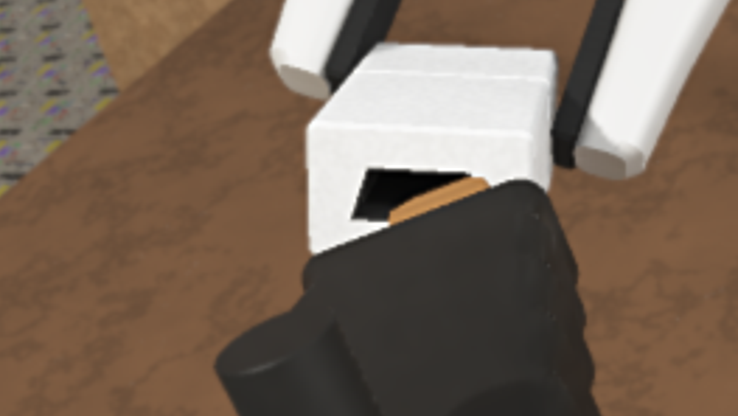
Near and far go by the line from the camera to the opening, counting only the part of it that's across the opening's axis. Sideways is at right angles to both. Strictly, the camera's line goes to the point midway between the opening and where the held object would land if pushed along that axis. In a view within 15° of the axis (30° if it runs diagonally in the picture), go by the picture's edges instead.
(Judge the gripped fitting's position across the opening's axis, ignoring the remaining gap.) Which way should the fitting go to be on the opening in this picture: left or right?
left

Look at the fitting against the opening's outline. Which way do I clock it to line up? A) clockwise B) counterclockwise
A

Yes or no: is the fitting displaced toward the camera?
Yes

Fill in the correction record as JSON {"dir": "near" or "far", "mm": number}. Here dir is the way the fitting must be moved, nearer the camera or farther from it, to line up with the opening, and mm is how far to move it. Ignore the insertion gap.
{"dir": "far", "mm": 4.1}

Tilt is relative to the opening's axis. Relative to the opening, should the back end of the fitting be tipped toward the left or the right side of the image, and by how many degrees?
Toward the left side, 6 degrees

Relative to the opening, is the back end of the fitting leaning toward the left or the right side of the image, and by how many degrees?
Toward the right side, 6 degrees
